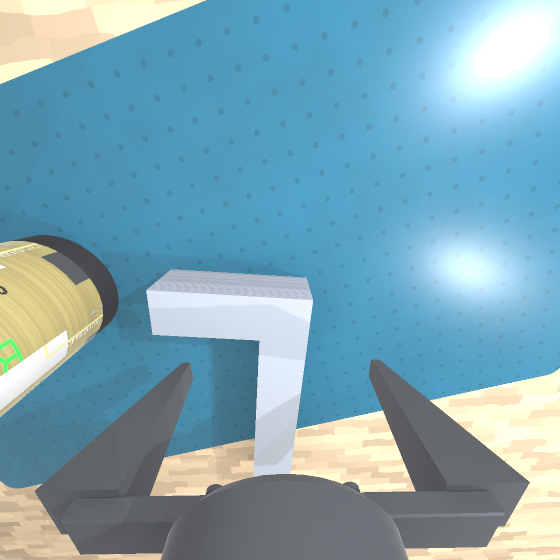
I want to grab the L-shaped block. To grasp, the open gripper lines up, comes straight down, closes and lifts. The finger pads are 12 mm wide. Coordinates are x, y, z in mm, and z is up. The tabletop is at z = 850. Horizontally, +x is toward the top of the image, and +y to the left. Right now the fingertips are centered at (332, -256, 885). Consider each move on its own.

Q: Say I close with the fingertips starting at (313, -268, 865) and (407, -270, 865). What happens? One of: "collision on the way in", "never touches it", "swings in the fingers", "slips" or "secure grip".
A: collision on the way in

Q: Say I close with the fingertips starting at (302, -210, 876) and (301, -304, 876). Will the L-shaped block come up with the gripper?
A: Yes.

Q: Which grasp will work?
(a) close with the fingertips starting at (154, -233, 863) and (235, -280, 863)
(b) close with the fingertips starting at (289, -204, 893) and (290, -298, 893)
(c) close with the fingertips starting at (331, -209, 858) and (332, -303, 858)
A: (c)
